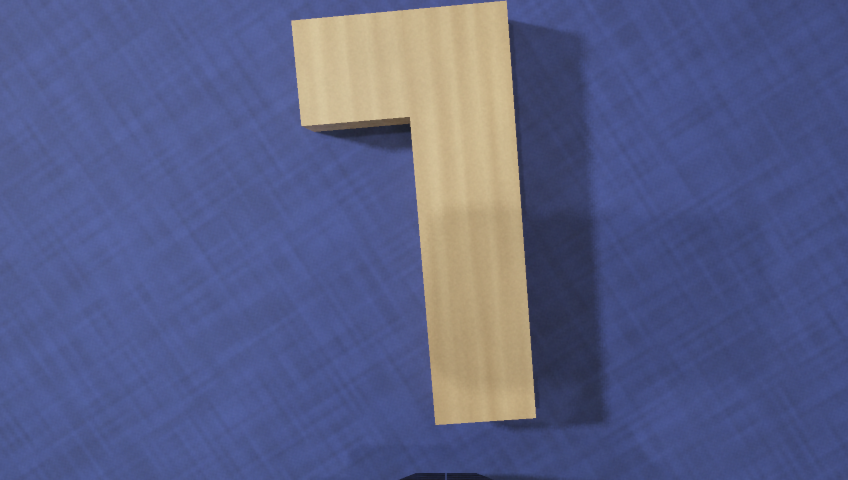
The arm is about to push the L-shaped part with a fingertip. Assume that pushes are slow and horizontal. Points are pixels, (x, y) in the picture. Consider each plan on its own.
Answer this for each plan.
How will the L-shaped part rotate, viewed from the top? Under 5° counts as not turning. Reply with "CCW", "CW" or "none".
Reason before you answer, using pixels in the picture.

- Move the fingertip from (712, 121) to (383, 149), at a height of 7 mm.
Center of mass: (445, 188)
Looking along the push, its line passes 11 mm right of the center of mass.
Pushing on the right turns it counterclockwise.
Answer: CCW

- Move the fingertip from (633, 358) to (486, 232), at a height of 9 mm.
Center of mass: (445, 188)
Looking along the push, its line passes 2 mm left of the center of mass.
The fingertip meets that side 45° from head-on, so it slides along it, and the force ends up left of the center of mass.
That turns it clockwise.
Answer: CW

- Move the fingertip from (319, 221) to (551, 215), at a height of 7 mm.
Center of mass: (445, 188)
Looking along the push, its line passes 7 mm right of the center of mass.
Pushing on the right turns it counterclockwise.
Answer: CCW

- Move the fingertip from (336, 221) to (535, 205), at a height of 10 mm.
Center of mass: (445, 188)
Looking along the push, its line passes 6 mm right of the center of mass.
Pushing on the right turns it counterclockwise.
Answer: CCW

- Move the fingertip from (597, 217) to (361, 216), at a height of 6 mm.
Center of mass: (445, 188)
Looking along the push, its line passes 7 mm left of the center of mass.
Pushing on the left turns it clockwise.
Answer: CW
